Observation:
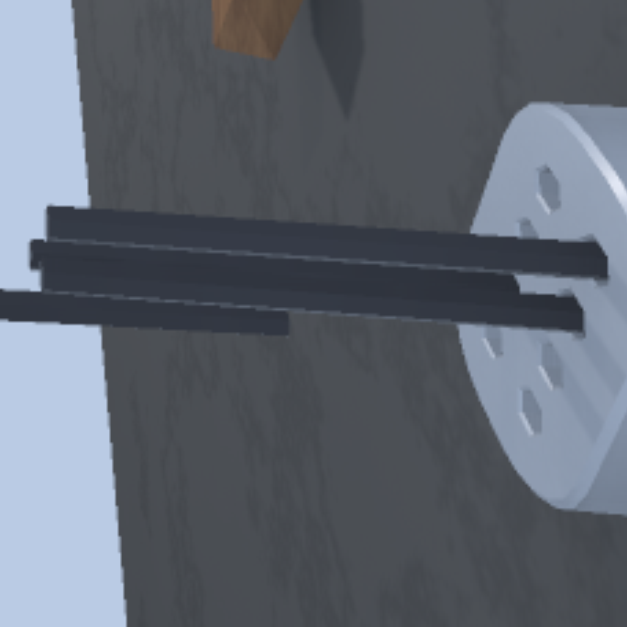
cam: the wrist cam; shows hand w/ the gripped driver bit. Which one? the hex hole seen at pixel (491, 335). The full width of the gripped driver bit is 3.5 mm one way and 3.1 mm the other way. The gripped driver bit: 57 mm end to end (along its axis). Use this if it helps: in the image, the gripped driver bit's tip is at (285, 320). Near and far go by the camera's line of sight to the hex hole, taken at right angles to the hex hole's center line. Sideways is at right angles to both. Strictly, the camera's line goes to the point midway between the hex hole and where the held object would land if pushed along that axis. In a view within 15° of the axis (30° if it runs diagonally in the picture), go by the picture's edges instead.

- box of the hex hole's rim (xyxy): [482, 315, 501, 355]
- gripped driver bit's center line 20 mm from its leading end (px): (102, 310)
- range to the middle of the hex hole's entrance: 15.9 cm
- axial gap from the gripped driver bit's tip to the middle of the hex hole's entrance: 25 mm
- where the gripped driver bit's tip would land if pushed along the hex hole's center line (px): (525, 338)

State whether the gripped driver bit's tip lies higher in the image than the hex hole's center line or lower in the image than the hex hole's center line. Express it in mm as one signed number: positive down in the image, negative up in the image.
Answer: 0

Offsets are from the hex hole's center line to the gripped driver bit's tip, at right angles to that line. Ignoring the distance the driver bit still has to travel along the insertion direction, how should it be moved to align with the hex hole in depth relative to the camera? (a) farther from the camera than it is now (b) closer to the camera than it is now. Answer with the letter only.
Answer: a

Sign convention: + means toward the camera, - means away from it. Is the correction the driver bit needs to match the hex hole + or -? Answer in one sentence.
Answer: The correction is -.

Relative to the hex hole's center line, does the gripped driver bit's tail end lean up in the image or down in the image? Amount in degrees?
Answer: 1 degree down

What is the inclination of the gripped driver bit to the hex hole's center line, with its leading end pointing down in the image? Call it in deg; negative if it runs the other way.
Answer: -1

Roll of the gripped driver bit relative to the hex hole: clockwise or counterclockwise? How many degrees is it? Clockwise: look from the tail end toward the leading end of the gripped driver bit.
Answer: Unclear from this view: probably between 35 degrees clockwise and 0 degrees. I'd look again from closer, or from another side.
